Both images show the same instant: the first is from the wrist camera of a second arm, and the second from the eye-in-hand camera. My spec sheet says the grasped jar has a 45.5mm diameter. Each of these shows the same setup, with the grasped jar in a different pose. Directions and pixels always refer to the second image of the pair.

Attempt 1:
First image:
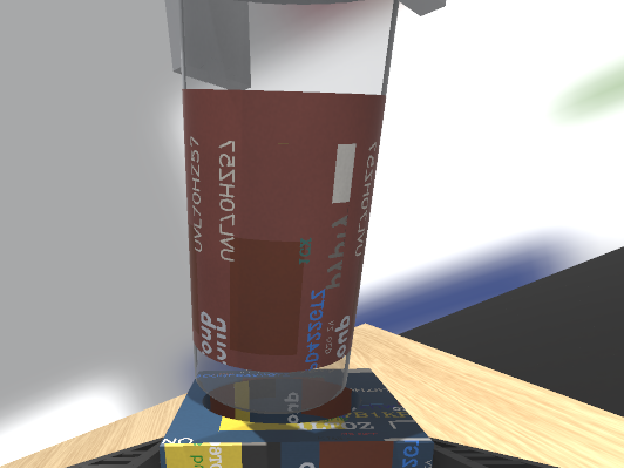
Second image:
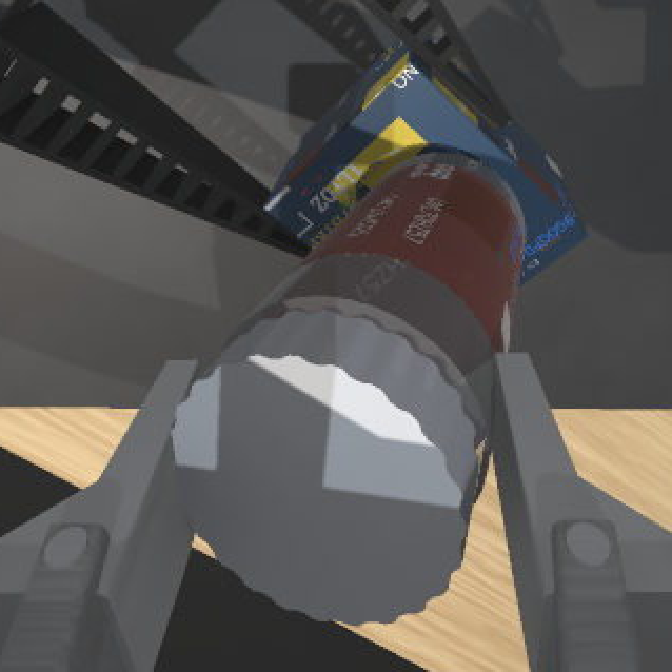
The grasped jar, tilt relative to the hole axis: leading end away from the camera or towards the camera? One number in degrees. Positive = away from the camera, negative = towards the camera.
7.8
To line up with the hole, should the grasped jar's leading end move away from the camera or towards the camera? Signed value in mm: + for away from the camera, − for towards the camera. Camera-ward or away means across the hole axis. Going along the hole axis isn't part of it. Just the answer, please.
-0.5
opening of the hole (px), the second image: [428, 217]

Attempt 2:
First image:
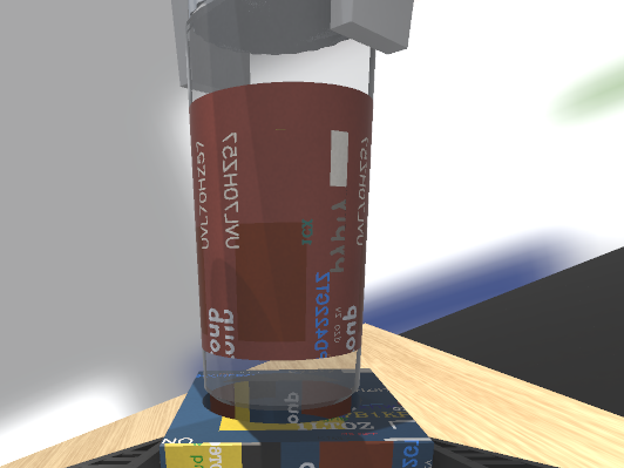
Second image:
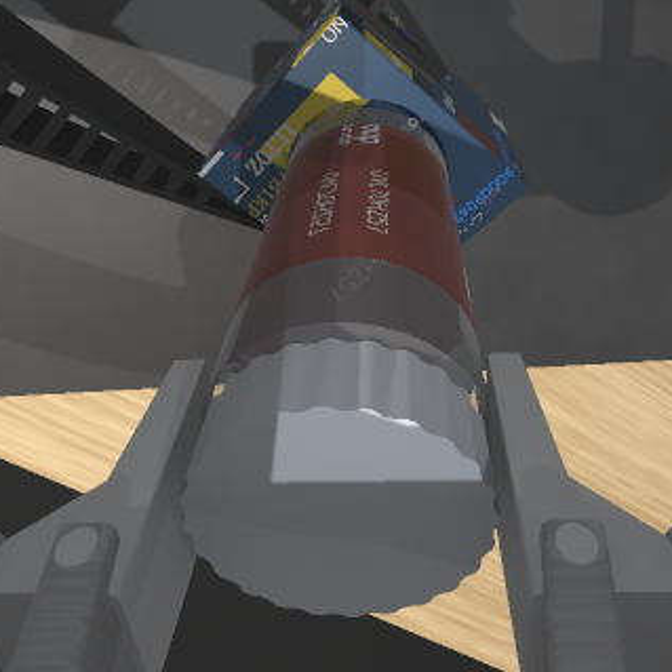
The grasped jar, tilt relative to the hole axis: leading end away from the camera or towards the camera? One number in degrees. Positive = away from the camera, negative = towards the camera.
0.0
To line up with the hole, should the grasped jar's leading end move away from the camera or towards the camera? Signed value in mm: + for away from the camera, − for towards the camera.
0.0
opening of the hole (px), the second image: [367, 176]

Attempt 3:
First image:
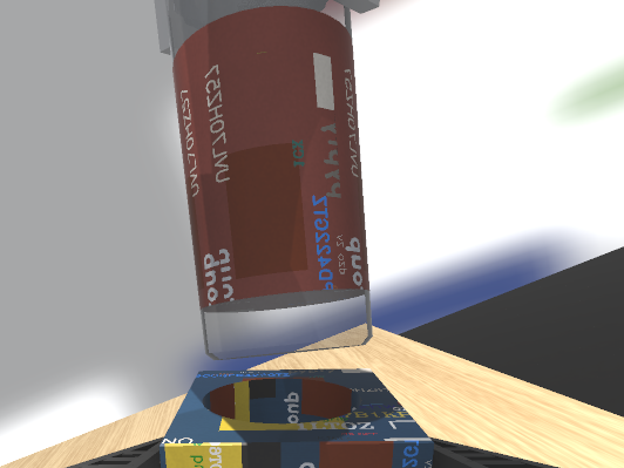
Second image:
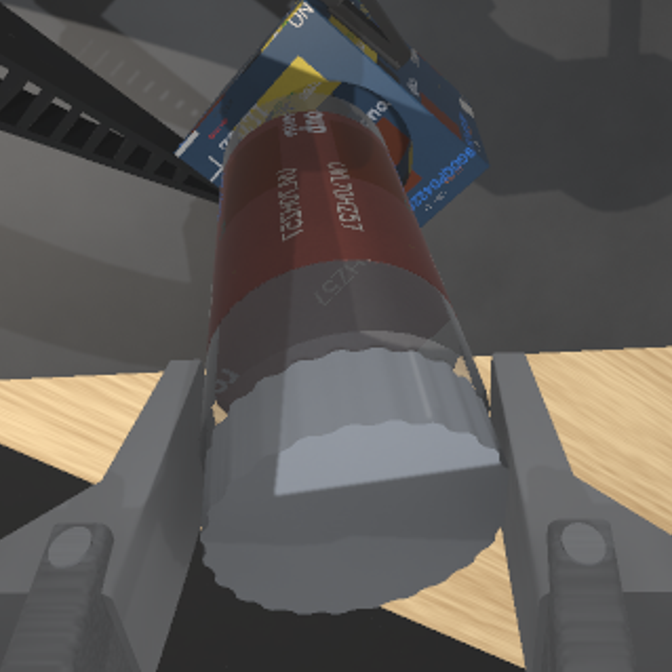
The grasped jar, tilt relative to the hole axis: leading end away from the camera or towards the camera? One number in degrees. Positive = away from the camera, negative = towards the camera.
-0.7
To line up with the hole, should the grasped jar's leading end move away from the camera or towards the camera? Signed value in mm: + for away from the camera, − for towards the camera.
1.9
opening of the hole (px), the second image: [335, 155]

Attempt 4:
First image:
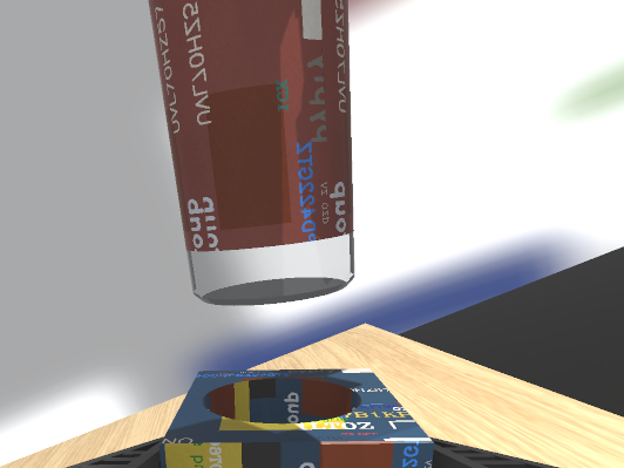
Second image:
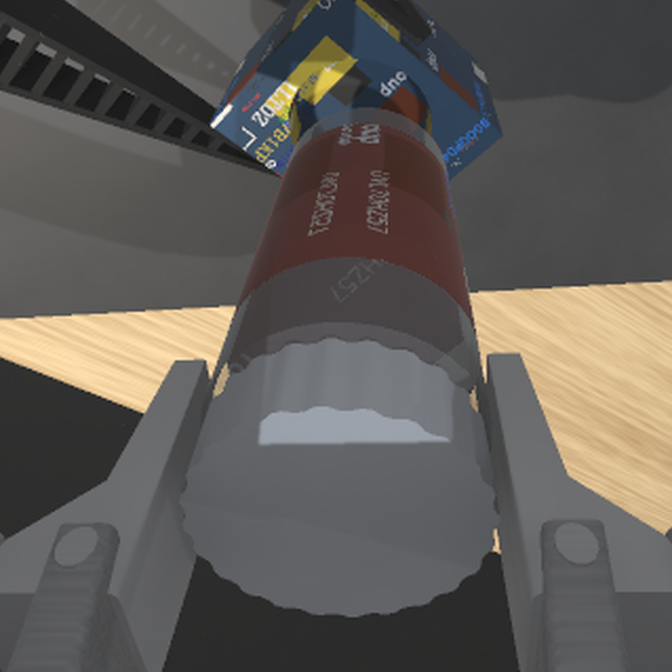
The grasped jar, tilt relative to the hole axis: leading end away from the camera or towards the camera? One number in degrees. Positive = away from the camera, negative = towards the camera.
6.6
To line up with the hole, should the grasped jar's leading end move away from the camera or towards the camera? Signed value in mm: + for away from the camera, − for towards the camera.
-0.2
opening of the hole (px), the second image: [360, 126]

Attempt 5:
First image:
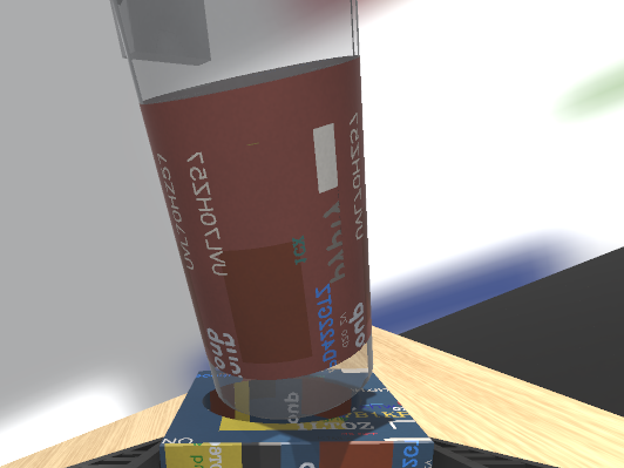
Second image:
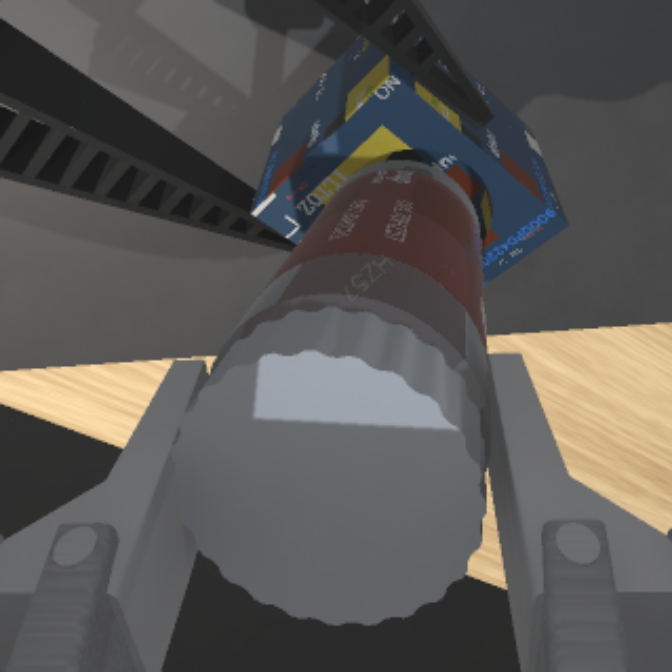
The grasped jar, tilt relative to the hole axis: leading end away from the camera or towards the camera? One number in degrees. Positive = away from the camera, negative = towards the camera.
18.9
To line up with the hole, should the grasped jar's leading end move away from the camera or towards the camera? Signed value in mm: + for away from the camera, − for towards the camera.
-1.0
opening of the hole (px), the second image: [414, 215]
